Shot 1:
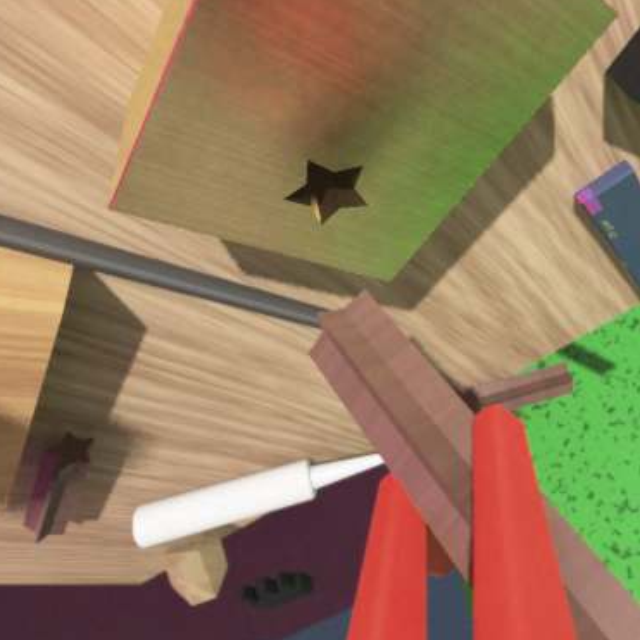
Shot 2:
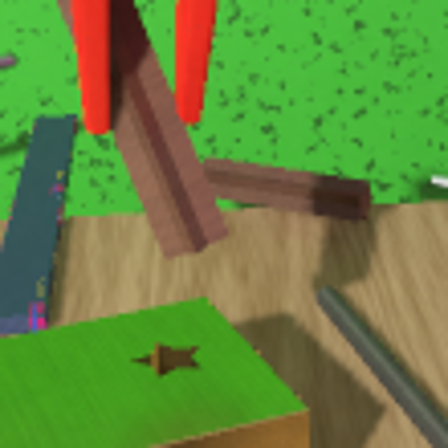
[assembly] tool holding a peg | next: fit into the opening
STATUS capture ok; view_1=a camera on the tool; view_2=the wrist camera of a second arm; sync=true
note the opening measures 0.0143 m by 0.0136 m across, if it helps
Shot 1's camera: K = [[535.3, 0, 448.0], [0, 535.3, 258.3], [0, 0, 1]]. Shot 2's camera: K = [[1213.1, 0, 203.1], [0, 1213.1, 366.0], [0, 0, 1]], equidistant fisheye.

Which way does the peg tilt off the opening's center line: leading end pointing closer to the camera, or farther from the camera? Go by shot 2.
Closer

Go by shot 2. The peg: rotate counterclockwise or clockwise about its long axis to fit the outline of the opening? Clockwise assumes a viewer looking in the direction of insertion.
Clockwise

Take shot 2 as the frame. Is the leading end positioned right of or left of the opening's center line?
Right

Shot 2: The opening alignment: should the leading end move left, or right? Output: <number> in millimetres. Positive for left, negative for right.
6.5

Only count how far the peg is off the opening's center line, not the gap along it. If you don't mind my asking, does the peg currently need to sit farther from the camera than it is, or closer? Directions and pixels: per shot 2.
closer

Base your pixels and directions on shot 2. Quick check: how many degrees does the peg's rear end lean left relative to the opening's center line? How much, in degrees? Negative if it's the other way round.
19

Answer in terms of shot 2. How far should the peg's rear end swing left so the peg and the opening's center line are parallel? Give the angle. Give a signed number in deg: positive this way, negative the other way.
-19
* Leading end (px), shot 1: (344, 324)
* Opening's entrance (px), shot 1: (329, 192)
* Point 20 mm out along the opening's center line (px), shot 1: (348, 283)
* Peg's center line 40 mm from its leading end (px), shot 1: (524, 553)
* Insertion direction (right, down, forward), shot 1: [-0.28, -0.72, 0.63]
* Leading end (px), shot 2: (198, 245)
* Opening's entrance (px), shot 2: (169, 359)
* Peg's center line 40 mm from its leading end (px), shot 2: (116, 48)
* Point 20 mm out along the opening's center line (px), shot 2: (163, 263)
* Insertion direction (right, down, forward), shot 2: [0.04, 0.87, 0.49]
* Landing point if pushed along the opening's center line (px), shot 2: (202, 341)
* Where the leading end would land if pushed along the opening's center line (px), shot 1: (327, 232)
